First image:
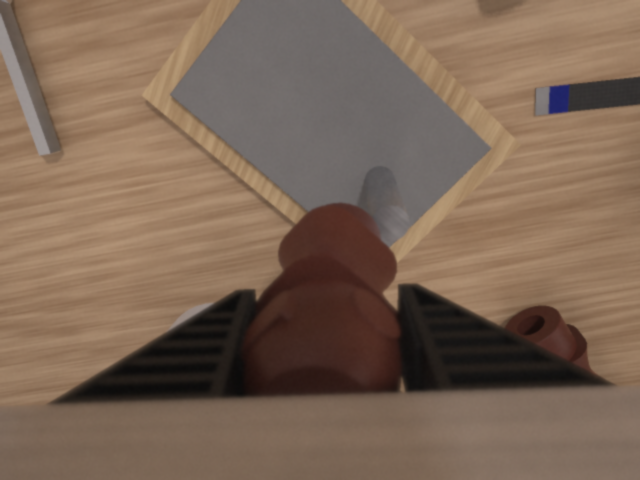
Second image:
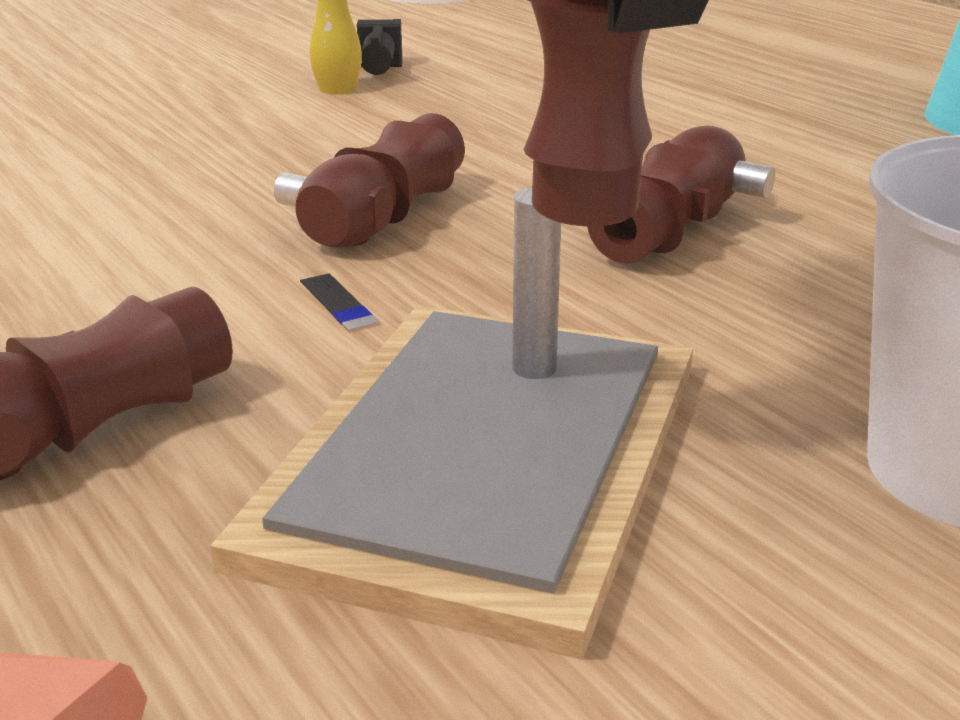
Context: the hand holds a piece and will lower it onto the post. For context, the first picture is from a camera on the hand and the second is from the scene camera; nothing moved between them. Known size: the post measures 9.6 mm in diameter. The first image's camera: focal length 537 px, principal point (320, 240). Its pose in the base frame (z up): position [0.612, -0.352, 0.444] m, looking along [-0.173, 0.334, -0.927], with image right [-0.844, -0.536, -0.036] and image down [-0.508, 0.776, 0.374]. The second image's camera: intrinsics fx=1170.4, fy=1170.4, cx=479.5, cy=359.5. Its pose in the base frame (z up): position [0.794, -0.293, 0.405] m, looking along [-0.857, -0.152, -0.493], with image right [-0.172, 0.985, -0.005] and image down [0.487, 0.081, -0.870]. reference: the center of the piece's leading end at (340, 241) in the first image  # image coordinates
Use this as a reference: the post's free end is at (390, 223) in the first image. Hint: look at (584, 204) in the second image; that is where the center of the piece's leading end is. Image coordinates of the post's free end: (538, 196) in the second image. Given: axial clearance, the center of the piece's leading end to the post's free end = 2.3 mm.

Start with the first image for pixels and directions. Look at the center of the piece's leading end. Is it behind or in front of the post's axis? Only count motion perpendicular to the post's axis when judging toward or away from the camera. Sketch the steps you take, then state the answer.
The first image: leading end at (340, 241), post at (390, 223)
The second image: leading end at (584, 204), post at (538, 196)
Let g be the gap along the axis, d the offset away from the first image's camera, and s the offset to the right in the first image
s ≈ -12.9 mm
In the first image it looks 1.2 mm out along the axis: 0.36 g + 0.93 d + 0.12 s = 1.2
In the second image it looks -1.4 mm out along the axis: 0.93 g + 0.2 d + 0.31 s = -1.4
Solving: g = 2.4 mm, d = 2.0 mm
=> Behind

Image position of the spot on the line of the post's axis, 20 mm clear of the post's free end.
(398, 255)

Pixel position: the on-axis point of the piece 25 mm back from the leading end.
(334, 286)

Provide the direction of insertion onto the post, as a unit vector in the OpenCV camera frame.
[0.04, -0.37, 0.93]

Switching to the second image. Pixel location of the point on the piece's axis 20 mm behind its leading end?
(591, 103)

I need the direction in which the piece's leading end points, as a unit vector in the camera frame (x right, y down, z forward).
[-0.01, 0.85, 0.53]

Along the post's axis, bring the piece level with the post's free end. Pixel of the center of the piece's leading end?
(584, 215)

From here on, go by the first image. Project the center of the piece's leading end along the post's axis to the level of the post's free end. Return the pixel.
(340, 237)

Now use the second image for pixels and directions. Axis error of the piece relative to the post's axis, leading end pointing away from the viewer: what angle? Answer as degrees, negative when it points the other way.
2

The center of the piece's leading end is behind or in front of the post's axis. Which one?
In front

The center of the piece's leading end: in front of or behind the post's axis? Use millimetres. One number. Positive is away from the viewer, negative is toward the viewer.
-9.4
